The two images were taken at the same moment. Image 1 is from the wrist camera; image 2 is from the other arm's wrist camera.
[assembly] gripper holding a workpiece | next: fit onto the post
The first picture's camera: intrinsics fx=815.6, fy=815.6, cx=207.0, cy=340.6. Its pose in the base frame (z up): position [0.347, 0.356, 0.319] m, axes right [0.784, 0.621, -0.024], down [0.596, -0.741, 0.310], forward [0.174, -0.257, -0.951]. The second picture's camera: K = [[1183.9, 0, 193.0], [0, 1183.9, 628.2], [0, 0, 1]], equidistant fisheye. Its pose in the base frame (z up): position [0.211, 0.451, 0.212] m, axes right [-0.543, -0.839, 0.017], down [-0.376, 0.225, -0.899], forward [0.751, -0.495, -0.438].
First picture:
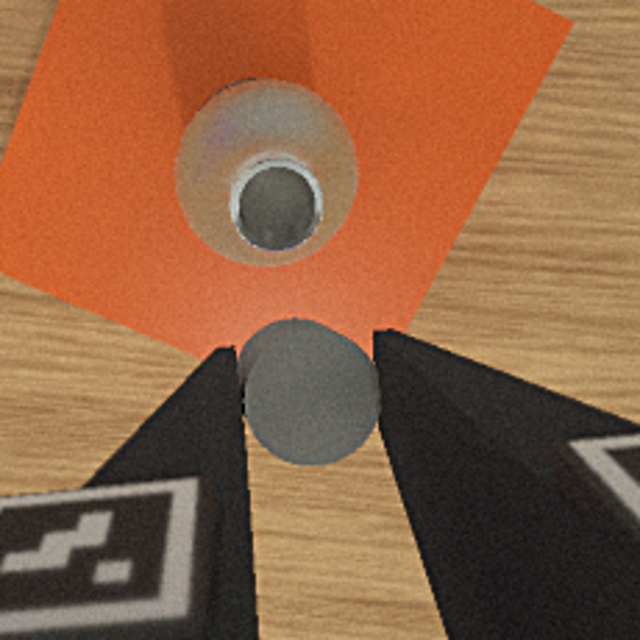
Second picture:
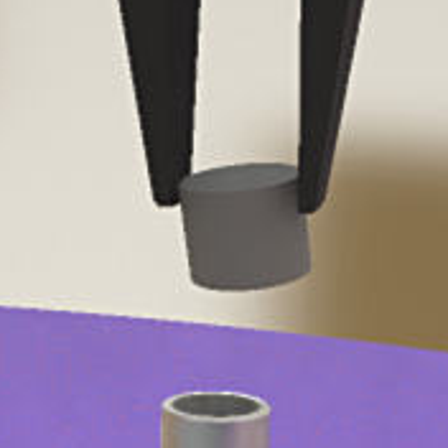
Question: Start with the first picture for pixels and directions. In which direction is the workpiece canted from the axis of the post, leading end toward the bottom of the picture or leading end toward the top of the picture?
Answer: down
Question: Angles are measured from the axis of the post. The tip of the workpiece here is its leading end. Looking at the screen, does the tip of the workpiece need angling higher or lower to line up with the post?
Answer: Higher
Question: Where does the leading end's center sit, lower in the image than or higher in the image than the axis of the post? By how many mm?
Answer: lower, 29 mm
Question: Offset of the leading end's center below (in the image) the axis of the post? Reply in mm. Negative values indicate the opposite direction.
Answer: 29
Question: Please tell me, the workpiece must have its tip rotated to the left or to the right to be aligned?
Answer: To the right.
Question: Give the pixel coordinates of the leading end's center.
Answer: (293, 378)
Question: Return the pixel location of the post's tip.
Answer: (277, 206)
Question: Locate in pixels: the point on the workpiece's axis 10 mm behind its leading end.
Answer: (303, 388)
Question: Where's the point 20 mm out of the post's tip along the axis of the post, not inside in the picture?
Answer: (283, 223)
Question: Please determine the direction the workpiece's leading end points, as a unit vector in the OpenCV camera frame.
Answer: [-0.07, -0.13, 0.99]
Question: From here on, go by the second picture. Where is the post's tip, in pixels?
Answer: (215, 404)
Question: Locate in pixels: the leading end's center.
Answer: (251, 272)
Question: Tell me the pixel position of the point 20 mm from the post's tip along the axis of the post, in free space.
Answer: (218, 287)
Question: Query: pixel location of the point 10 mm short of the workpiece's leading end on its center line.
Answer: (245, 221)
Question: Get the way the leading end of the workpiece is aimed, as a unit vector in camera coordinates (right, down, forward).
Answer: [0.13, 0.82, 0.56]
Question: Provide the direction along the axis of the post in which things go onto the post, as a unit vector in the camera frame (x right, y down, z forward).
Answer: [-0.02, 0.90, 0.44]
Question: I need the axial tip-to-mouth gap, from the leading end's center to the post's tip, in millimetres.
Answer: 18 mm
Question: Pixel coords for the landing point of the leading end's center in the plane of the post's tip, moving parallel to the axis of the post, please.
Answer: (248, 366)
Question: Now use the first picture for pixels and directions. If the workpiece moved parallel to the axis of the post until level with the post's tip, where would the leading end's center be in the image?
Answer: (287, 347)
